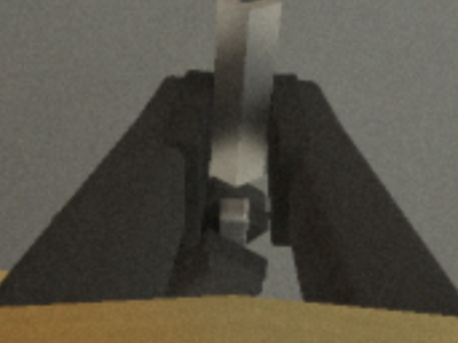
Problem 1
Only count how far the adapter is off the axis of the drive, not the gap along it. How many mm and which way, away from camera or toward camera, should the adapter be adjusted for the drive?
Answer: 2.1 mm toward the camera.
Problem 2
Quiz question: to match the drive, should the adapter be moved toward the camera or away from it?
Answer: Toward it
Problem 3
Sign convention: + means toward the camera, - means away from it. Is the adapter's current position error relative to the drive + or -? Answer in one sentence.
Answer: The error is -.
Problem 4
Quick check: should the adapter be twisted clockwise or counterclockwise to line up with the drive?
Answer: clockwise
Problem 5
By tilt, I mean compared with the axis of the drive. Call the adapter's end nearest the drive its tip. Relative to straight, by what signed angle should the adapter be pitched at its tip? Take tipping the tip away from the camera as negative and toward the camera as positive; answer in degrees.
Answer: +2°
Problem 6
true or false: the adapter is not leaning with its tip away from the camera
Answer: false
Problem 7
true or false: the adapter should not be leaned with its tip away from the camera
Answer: true
